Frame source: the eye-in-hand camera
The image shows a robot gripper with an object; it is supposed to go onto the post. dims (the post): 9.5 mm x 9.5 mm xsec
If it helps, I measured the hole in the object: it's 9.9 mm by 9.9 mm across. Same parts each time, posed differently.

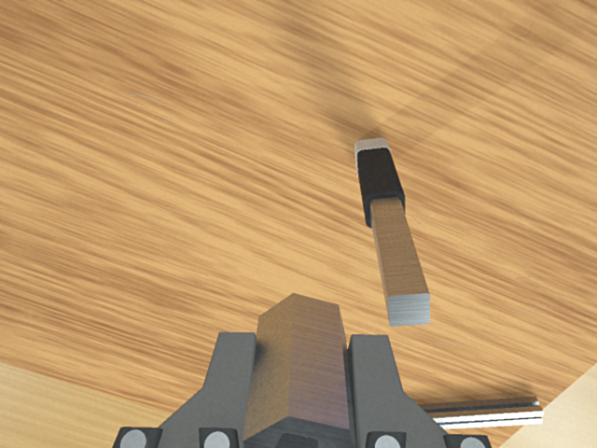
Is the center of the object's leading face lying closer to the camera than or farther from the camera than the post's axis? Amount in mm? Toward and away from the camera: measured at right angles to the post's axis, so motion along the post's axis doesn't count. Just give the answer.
Farther, 1.0 mm
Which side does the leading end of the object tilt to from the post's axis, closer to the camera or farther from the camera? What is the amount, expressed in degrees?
Closer, 0.8°
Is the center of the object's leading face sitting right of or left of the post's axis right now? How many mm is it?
Left, 25.0 mm
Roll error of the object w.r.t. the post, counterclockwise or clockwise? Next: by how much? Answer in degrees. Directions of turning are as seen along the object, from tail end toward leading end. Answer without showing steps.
Clockwise, 25.7°

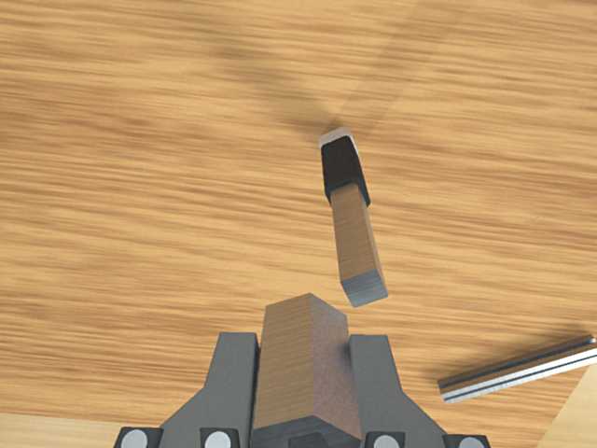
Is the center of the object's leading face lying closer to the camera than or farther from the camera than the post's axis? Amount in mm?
Farther, 3.8 mm
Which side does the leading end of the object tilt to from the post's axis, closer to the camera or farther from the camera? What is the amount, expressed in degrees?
0.0°
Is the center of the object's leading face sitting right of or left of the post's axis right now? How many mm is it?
Left, 15.6 mm
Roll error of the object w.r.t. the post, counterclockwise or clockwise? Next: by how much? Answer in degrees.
Clockwise, 3.1°

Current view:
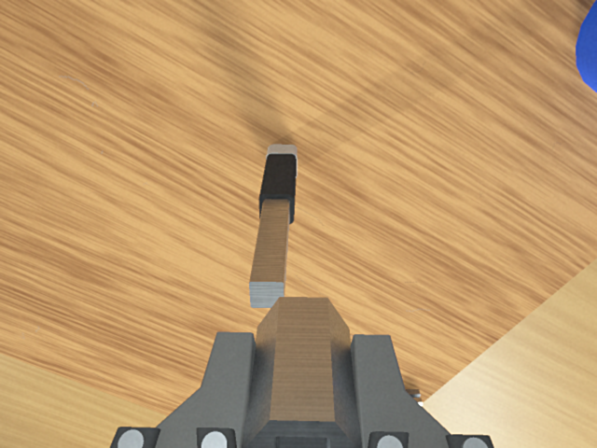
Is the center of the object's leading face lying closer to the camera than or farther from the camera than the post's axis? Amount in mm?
Closer, 6.6 mm
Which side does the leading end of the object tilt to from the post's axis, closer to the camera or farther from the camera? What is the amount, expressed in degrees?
0.0°
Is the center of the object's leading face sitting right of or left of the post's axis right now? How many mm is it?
Right, 9.9 mm
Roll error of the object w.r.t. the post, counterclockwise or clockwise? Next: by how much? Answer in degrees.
0.0°

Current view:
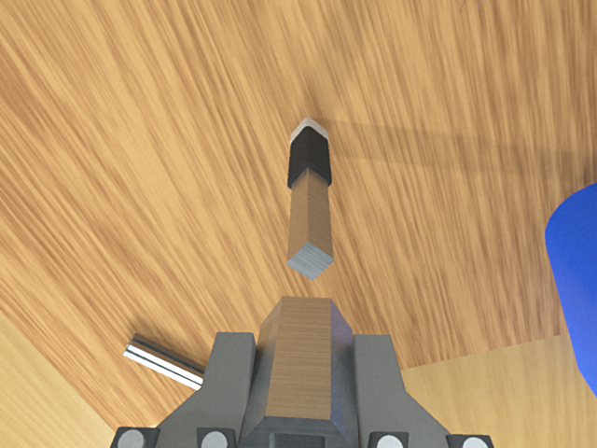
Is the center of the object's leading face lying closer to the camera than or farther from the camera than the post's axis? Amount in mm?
Farther, 4.1 mm
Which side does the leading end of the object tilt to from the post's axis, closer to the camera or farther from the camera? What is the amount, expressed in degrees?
Farther, 1.2°
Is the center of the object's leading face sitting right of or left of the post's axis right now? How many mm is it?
Left, 1.1 mm

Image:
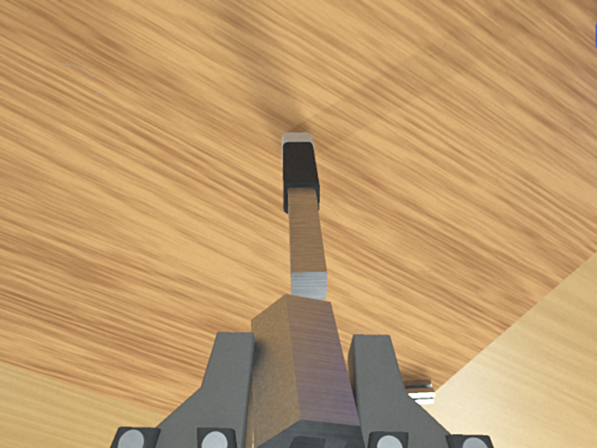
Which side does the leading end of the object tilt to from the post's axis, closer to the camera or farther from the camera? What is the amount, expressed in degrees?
Closer, 0.8°
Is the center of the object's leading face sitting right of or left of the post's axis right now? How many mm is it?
Left, 4.0 mm
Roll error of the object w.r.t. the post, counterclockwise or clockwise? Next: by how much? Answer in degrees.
Clockwise, 17.8°

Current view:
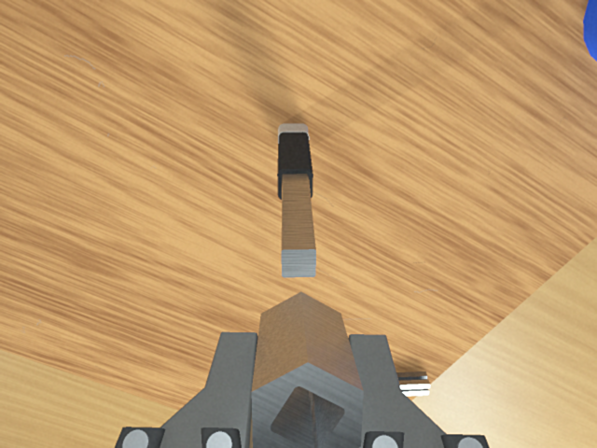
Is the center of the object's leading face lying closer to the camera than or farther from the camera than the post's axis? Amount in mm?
Farther, 4.4 mm
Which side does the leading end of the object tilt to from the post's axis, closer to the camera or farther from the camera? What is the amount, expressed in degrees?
Farther, 18.4°
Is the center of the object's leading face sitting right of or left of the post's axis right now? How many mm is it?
Left, 0.2 mm
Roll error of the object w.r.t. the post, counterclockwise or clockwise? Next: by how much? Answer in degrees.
Clockwise, 30.6°

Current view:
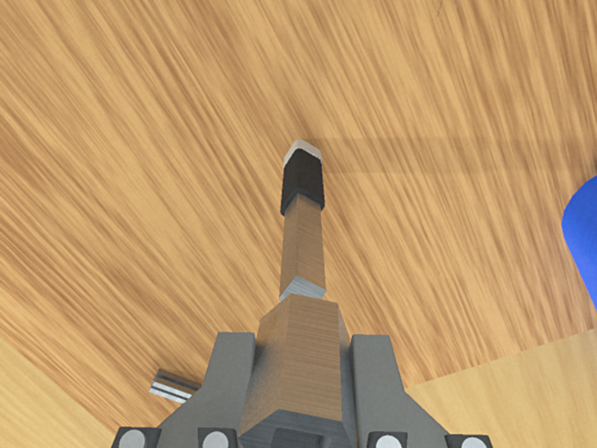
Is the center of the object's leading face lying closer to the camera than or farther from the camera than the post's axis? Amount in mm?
Closer, 1.2 mm
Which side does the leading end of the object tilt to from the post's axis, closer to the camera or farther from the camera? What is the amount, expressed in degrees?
Farther, 1.9°
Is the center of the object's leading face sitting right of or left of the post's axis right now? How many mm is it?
Right, 0.7 mm
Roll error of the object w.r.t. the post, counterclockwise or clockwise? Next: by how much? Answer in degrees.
Counterclockwise, 18.8°

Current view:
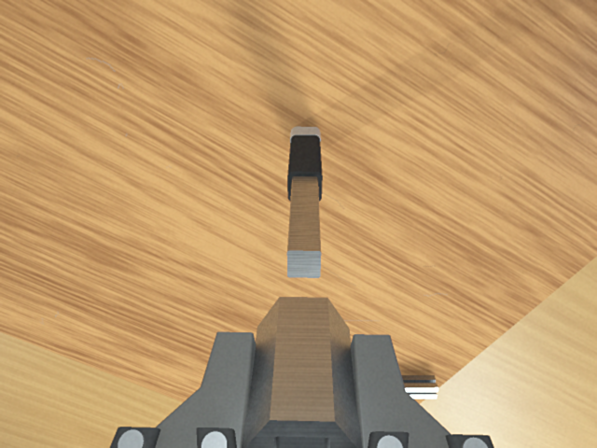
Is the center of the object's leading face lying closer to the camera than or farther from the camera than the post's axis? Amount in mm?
0.0 mm
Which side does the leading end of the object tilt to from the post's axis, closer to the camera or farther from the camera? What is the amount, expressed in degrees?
0.0°
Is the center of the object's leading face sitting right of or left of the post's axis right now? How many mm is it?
0.0 mm
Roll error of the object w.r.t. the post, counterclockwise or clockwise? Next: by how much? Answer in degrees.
0.0°
